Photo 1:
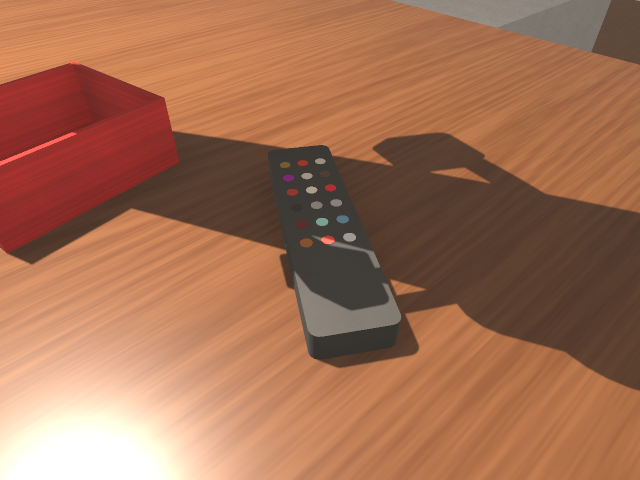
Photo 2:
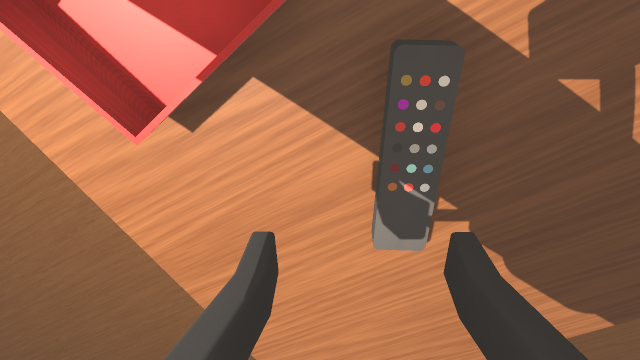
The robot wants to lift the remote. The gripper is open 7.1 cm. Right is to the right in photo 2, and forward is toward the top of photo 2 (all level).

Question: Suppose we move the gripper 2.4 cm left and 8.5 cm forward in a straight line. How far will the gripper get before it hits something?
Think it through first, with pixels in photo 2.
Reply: Path of the gripper's tip: [360, 254] to [296, 40]
Height above the table: 13.8 cm to 13.8 cm
Nothing is in the way.
Answer: All the way
